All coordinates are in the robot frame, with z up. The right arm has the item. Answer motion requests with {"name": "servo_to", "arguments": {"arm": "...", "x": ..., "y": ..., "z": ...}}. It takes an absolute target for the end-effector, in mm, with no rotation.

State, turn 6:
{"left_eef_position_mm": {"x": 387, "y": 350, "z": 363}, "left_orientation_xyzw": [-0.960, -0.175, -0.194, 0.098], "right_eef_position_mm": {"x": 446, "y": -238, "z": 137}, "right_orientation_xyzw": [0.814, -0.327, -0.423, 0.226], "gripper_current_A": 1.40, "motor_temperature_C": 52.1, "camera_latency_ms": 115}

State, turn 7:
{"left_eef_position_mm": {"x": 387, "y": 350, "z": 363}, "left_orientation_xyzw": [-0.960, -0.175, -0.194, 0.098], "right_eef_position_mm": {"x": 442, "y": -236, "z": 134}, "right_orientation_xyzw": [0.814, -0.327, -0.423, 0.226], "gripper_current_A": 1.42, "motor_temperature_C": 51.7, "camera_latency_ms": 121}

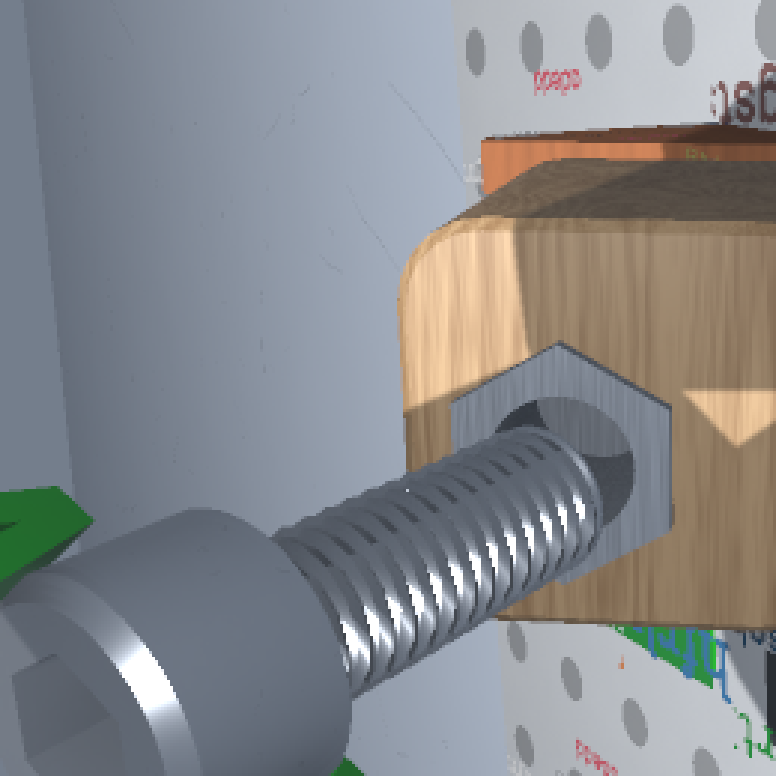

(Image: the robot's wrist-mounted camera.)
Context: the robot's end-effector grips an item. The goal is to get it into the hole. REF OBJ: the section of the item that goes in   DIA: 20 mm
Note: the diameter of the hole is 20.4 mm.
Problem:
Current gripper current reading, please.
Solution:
1.42 A

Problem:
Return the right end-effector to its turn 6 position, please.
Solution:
{"name": "servo_to", "arguments": {"arm": "right", "x": 446, "y": -238, "z": 137}}
